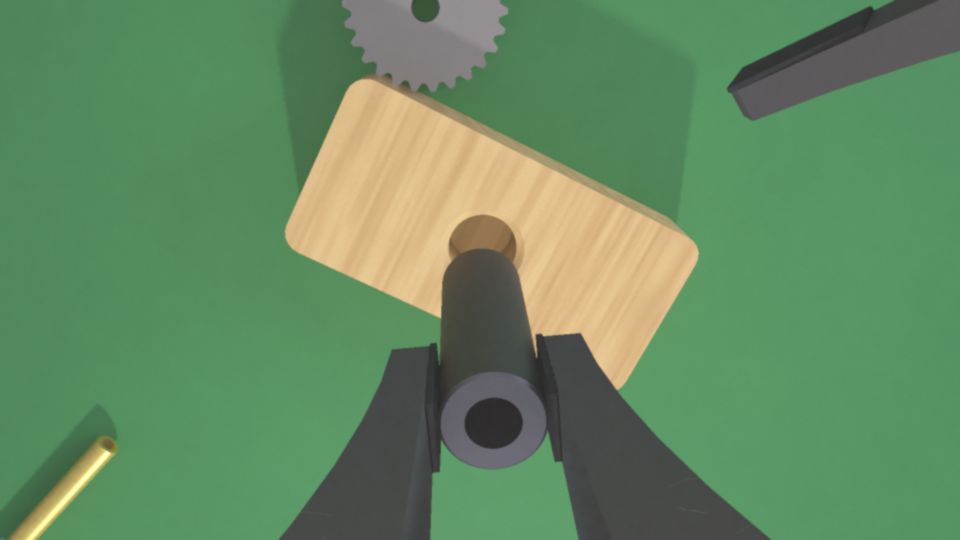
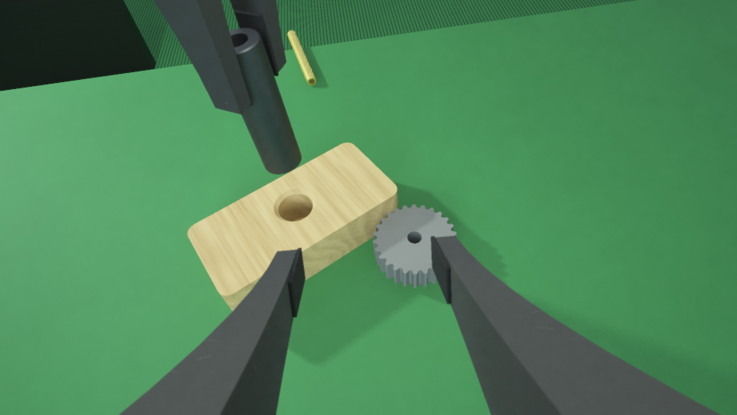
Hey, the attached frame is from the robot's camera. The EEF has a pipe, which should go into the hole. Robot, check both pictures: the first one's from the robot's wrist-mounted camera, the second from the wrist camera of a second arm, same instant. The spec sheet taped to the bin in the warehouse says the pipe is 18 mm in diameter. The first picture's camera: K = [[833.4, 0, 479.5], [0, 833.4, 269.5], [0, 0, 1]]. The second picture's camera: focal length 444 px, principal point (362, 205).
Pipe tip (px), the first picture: (481, 285)
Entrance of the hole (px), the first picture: (482, 249)
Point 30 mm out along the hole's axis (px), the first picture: (486, 284)
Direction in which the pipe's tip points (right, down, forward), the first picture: [-0.03, -0.34, 0.94]
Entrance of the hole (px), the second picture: (294, 205)
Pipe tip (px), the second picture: (282, 160)
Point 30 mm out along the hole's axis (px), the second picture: (281, 165)
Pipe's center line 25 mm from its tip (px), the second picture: (266, 118)
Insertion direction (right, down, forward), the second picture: [0.09, 0.62, 0.78]
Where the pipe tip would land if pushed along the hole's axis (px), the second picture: (297, 203)
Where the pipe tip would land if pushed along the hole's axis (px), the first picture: (477, 247)
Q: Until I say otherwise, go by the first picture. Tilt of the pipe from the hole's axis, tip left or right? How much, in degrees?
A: 0.1° left
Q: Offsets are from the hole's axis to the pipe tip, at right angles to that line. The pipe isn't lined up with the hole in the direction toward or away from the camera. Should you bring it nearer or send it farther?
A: Farther
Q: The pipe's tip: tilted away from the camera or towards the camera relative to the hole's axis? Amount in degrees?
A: 3.3° towards
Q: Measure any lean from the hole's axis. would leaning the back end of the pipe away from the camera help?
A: no
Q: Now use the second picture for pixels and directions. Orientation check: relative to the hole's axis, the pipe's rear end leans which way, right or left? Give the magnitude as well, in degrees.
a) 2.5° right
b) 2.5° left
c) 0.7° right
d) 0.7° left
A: b
